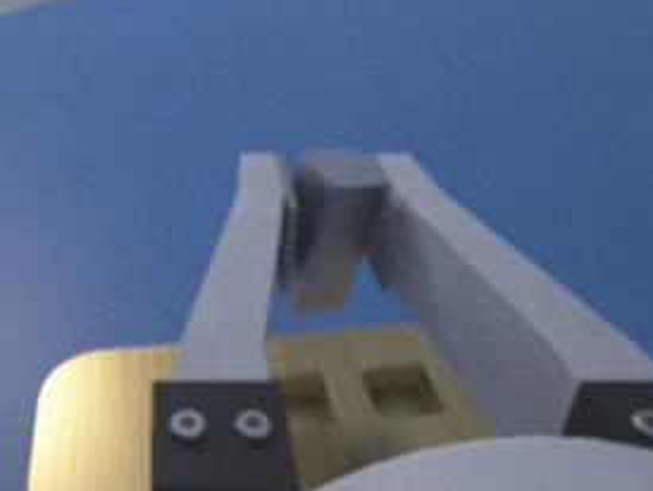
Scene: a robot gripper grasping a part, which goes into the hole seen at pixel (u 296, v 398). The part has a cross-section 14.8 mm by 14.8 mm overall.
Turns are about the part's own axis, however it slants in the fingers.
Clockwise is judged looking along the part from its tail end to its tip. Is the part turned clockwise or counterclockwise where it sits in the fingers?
counterclockwise

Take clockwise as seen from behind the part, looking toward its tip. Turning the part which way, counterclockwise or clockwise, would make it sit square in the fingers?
clockwise

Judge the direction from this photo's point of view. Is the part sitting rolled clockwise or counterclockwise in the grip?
counterclockwise

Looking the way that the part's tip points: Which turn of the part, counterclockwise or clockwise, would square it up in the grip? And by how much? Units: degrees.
clockwise, 20.7°
